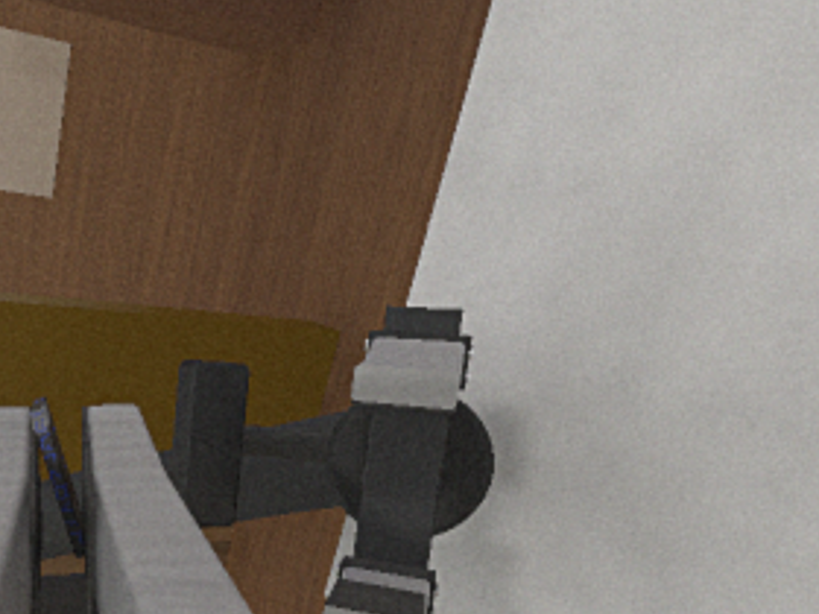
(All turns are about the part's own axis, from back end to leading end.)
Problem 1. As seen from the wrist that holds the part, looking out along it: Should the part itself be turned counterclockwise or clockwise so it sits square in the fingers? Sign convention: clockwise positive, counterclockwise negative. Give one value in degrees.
16
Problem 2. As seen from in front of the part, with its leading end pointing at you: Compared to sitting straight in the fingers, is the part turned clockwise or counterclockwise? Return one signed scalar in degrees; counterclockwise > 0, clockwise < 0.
-16
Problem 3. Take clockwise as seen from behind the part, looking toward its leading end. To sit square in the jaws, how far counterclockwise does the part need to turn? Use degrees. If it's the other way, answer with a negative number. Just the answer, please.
-16
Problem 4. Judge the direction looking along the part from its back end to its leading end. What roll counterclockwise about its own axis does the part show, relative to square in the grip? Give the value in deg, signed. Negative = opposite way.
16
